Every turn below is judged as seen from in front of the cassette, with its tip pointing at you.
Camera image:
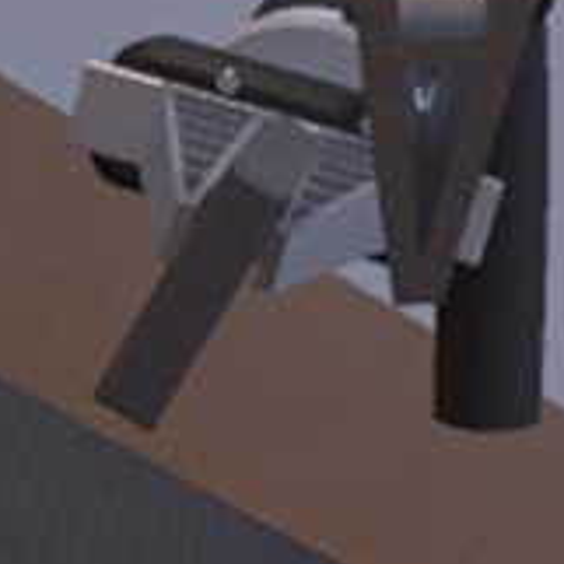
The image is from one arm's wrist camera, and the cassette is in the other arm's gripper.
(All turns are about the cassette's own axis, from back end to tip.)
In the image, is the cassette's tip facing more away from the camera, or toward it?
Toward
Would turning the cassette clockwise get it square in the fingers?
No
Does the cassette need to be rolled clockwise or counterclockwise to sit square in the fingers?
Counterclockwise
